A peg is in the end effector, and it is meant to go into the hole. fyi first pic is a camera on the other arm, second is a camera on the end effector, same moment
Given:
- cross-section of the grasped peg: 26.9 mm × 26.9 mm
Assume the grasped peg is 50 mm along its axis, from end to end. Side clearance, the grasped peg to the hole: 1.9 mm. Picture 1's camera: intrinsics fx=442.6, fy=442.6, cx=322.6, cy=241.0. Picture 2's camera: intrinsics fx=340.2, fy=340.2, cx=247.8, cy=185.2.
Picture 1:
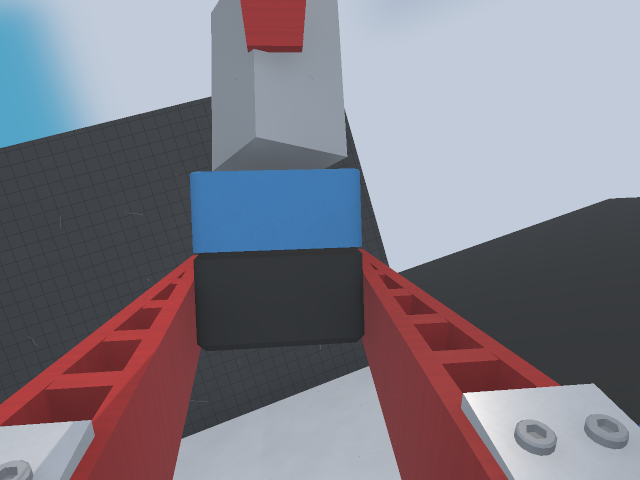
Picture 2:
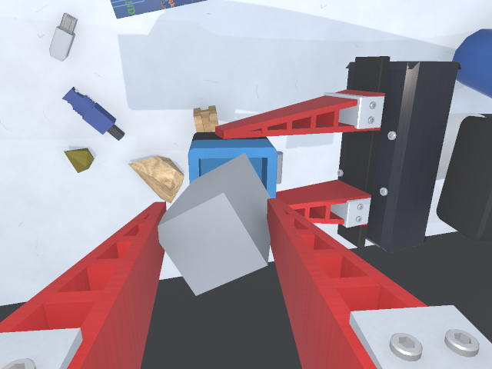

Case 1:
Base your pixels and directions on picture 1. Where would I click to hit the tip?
x=278, y=164
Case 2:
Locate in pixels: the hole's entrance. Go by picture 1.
x=276, y=179
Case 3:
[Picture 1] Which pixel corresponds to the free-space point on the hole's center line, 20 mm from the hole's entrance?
x=273, y=104
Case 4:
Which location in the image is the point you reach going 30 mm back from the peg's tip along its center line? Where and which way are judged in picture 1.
x=274, y=63
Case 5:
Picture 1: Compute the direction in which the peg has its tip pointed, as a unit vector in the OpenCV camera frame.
[0.05, 0.98, -0.17]
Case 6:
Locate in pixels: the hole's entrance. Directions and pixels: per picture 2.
x=233, y=190
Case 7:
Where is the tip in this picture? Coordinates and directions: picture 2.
x=233, y=192
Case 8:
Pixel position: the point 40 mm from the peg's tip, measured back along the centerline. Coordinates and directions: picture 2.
x=215, y=233
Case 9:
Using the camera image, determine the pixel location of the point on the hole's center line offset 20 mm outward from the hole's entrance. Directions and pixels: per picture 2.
x=236, y=207
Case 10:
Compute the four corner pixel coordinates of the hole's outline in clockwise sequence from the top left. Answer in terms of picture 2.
x=198, y=158, x=267, y=157, x=265, y=219, x=201, y=222
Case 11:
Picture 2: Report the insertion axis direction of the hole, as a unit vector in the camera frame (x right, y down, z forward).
[-0.10, -0.33, 0.94]
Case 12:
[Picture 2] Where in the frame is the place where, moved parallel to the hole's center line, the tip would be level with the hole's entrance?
x=233, y=189
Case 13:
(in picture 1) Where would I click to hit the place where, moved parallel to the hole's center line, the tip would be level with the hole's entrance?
x=278, y=179
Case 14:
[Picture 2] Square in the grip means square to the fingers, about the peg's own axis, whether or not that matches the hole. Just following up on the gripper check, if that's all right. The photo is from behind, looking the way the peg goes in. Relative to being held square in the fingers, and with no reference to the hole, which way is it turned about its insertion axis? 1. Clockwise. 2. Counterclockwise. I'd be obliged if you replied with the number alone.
2
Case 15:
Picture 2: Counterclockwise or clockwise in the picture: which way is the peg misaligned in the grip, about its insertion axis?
counterclockwise
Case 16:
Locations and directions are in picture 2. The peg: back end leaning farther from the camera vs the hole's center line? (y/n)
No
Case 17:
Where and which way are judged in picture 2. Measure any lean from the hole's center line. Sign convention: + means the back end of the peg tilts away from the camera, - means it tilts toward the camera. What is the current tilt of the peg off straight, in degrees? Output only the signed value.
-2
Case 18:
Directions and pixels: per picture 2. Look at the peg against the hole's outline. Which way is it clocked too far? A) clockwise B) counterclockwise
B
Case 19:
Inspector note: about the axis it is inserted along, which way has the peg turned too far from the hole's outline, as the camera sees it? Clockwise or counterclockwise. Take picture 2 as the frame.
counterclockwise
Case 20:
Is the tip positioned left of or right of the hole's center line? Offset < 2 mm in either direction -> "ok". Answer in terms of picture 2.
ok
